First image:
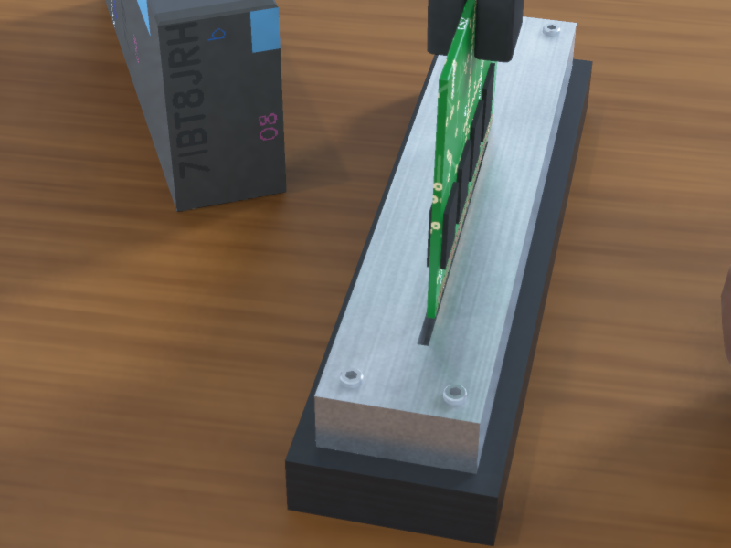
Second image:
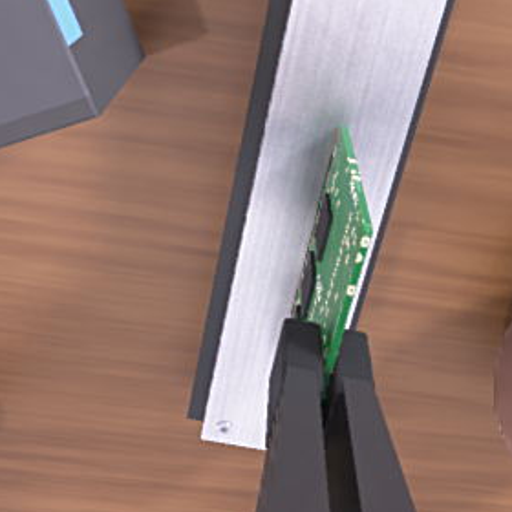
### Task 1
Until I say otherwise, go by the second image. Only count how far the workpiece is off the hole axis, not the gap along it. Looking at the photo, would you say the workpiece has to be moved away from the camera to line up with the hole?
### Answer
Yes
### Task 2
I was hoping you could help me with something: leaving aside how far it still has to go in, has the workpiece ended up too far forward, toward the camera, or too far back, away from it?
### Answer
forward
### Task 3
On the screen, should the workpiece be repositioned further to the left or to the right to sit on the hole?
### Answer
It should be repositioned further to the left.
